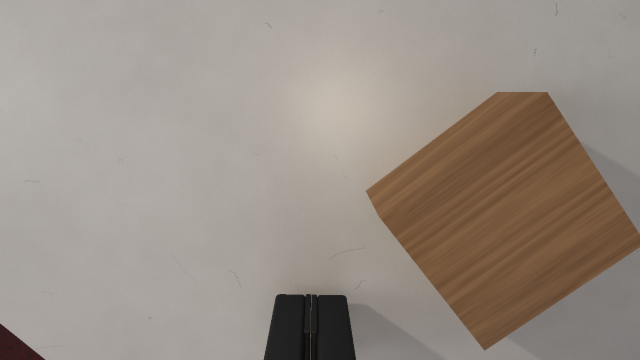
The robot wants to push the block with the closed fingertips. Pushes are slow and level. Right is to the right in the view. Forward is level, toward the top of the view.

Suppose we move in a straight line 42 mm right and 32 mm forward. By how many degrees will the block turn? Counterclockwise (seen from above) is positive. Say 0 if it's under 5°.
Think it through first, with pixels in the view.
The push goes from [310, 323] to [431, 238].
In the view, it goes mostly right.
The center of mass is at [490, 214]. Projected to the push's height, it's at [477, 205].
The push's line passes through the center of mass.
Pushing right, through the center of mass, slides it with almost no turn.
Answer: 0
